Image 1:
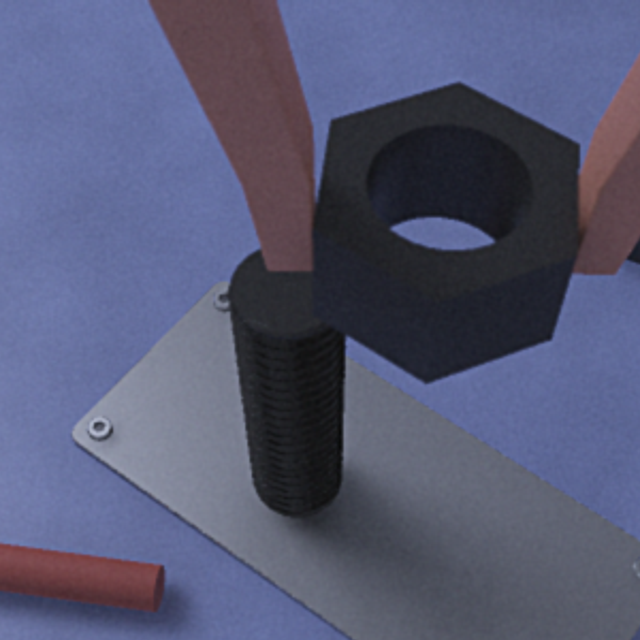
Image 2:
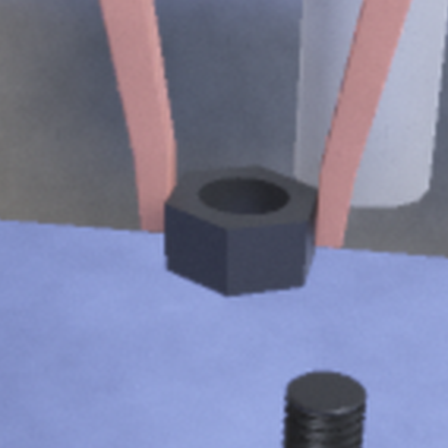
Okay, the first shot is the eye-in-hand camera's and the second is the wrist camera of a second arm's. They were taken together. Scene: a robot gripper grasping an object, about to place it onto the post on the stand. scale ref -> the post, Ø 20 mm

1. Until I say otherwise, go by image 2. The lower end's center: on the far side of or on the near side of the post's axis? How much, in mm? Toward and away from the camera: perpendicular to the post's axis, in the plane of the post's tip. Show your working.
Image 2: lower end at [242, 261], post at [326, 389]
Image 1: lower end at [436, 275], post at [287, 286]
Let g be the gap along the axis, d the offset away from image 2's camera, and s the offset to the right in image 2
s ≈ -21.3 mm
In image 2 it looks 28.8 mm out along the axis: 0.86 g + 0.51 d + 0.02 s = 28.8
In image 1 it looks 0.7 mm out along the axis: 0.61 g - 0.79 d + 0.03 s = 0.7
Solving: g = 24.0 mm, d = 16.8 mm
So: Far side, 16.8 mm
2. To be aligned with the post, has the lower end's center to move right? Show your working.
Lower end at [242, 261], post at [326, 389]
Gap along the axis ≈ 24.1 mm
Pushed straight on, it lands at [239, 350]
Its miss has a component of 89.1 px left
Scale that way ≈ 4.19 px/mm
Offset = 89.1 / 4.19 = 21.3 mm
So: Yes
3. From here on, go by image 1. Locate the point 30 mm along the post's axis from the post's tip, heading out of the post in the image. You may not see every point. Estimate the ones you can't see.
[280, 153]
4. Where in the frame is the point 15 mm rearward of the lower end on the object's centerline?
[448, 196]
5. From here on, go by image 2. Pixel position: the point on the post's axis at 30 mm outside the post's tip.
[335, 275]
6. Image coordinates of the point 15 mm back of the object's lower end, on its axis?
[243, 203]
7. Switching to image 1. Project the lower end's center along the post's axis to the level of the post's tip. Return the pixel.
[423, 371]
